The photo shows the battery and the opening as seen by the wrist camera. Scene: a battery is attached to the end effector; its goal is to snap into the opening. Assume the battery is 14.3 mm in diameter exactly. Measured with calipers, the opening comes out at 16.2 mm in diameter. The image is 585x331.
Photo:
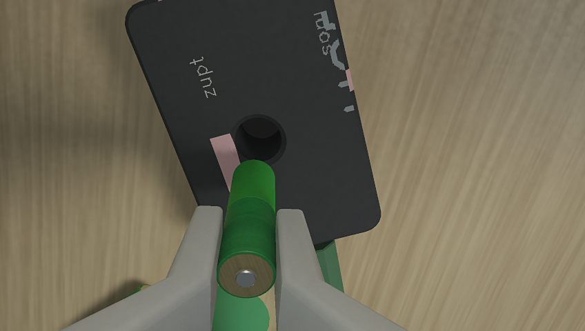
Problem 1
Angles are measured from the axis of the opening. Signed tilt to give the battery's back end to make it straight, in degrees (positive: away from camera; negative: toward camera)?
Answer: -3°
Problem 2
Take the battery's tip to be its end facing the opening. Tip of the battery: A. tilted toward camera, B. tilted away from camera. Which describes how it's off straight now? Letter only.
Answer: A
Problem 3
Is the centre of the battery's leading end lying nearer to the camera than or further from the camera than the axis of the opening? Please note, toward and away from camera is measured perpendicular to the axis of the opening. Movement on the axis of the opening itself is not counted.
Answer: further
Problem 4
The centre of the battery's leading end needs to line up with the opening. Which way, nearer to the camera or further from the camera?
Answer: nearer
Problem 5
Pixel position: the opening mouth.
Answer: (258,141)
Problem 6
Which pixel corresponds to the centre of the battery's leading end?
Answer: (253,178)
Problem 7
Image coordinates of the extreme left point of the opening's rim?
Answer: (234,138)
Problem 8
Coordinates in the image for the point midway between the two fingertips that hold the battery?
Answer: (248,237)
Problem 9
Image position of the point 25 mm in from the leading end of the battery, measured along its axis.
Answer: (250,218)
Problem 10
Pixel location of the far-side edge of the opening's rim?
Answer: (254,163)
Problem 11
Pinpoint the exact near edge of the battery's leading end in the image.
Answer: (256,159)
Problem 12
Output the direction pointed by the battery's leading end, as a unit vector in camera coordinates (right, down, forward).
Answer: [-0.04, -0.44, 0.90]
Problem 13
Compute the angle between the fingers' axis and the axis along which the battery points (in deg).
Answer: 4 degrees
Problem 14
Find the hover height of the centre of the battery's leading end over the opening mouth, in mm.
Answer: 5.7 mm
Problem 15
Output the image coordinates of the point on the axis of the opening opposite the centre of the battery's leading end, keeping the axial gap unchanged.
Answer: (257,147)
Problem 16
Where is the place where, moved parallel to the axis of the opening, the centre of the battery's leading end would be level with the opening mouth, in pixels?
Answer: (254,171)
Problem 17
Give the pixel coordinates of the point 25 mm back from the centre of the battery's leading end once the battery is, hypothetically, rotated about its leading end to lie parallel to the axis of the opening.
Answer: (248,214)
